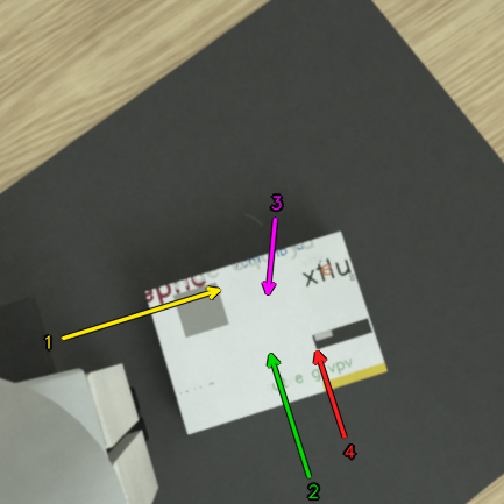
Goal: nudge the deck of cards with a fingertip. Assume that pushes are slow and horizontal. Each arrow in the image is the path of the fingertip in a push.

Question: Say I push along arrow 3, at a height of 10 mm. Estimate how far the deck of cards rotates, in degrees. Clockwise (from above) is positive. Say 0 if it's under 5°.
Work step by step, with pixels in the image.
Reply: The push goes from [275, 219] to [268, 292].
In the image, it goes mostly down.
The center of mass is at [264, 331].
The push's line passes through the center of mass.
Pushing down, through the center of mass, slides it with almost no turn.
Answer: 0
